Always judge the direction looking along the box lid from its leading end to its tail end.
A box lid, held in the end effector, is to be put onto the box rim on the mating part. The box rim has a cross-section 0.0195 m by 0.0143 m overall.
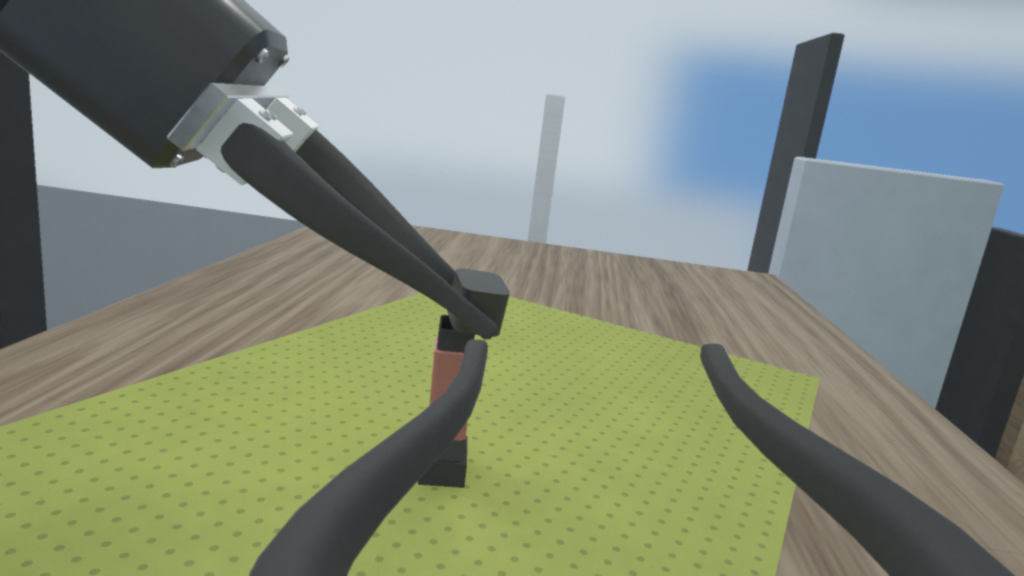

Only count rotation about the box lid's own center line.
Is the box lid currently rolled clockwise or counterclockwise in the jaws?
clockwise
